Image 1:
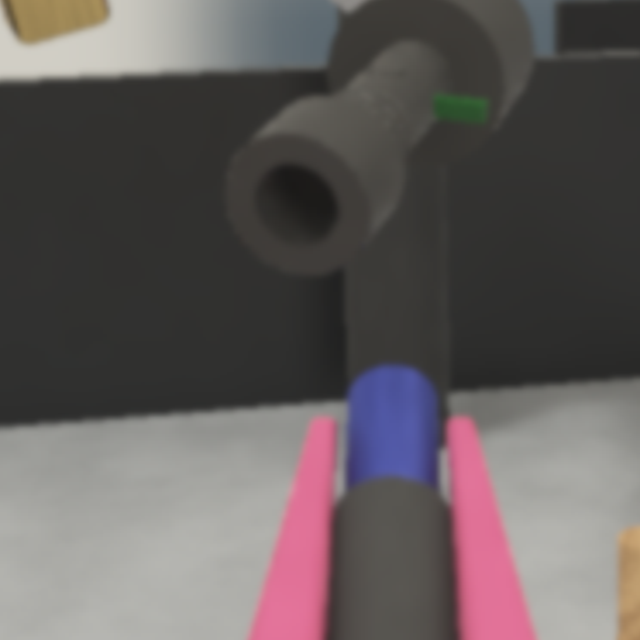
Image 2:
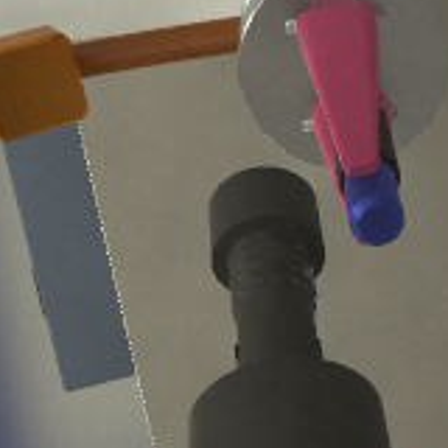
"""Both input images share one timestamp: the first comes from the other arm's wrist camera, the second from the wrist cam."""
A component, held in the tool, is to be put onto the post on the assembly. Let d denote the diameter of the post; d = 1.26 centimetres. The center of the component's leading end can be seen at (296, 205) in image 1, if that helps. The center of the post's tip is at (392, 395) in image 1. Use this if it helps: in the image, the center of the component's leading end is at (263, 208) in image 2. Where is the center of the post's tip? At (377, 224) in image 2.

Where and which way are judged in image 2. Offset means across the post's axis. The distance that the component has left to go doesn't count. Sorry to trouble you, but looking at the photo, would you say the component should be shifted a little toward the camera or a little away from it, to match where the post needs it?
away

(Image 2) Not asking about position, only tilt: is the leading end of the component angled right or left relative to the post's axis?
left

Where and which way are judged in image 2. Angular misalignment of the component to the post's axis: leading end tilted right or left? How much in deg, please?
left, 3°

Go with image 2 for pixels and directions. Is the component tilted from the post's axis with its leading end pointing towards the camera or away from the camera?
towards

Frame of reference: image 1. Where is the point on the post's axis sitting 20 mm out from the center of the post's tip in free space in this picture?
(392, 322)

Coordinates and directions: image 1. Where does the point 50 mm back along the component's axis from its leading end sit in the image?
(401, 93)

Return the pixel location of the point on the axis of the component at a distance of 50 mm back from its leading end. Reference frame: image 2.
(282, 390)

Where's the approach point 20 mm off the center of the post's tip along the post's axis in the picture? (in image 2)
(384, 262)

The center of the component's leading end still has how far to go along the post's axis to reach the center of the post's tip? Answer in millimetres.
14.0 mm

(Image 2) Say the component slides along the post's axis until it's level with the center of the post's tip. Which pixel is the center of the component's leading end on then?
(264, 184)

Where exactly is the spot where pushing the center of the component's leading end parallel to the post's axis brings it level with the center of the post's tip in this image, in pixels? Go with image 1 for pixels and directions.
(289, 251)
